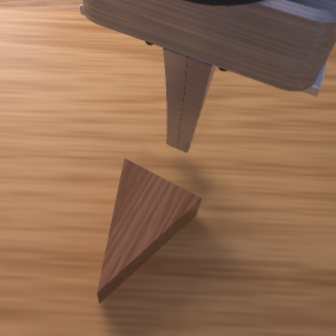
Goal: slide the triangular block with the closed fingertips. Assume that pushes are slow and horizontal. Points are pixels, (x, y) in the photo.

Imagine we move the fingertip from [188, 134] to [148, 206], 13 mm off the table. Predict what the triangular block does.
It slides along with almost no turn.
